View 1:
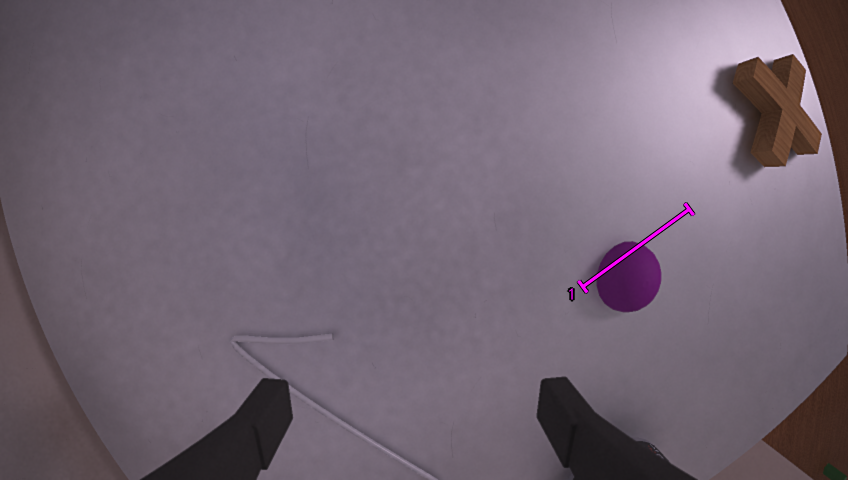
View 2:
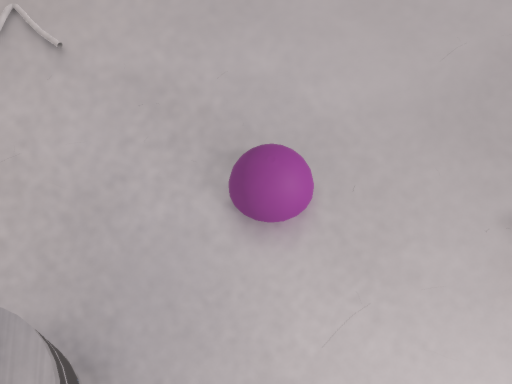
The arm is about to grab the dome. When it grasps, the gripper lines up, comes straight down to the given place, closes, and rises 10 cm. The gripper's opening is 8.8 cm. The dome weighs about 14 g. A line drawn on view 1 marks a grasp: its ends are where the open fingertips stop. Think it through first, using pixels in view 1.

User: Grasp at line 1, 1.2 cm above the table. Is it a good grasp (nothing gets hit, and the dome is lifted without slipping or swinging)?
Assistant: Open fingertips: (582, 286) and (689, 209)
Way in: clear.
The fingers overlap it by 0.8 cm from their tips.
They meet a corner or a slope.
That's too steep for friction to hold.
Answer: No.
